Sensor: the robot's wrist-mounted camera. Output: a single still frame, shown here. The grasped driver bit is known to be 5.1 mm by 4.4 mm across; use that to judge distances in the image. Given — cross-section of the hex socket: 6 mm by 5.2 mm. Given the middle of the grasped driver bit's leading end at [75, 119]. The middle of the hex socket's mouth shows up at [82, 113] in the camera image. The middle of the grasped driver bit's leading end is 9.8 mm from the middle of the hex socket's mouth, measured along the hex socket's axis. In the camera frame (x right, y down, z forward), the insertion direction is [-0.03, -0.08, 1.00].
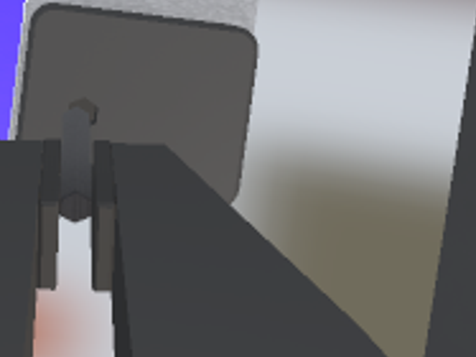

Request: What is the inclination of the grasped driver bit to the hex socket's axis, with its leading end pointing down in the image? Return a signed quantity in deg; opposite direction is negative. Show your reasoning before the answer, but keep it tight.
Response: Leading end at [75, 119]
30 mm back along its center line: [75, 201]
If it were straight, that would be at [85, 149]
The difference has a component of 52.8 px down in the image
At about 7.17 px/mm, that's 52.8 / 7.17 = 7.4 mm
Its tail end leans asin(7.4 / 30) = 14° that way, so its leading end points up in the image
So: -14
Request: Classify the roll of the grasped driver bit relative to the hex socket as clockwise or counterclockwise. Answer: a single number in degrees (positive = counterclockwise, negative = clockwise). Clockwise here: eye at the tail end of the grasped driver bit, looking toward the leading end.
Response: 6
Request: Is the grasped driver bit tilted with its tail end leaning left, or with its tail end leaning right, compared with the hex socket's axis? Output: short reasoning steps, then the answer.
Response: Leading end at [75, 119]
30 mm back along its center line: [75, 201]
If it were straight, that would be at [85, 149]
The difference has a component of 9.1 px left
At about 7.24 px/mm, that's 9.1 / 7.24 = 1.3 mm
Its tail end leans asin(1.3 / 30) = 2° that way, so its leading end points right
So: left
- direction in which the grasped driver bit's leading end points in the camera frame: [0.02, -0.32, 0.95]
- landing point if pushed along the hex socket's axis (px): [73, 112]
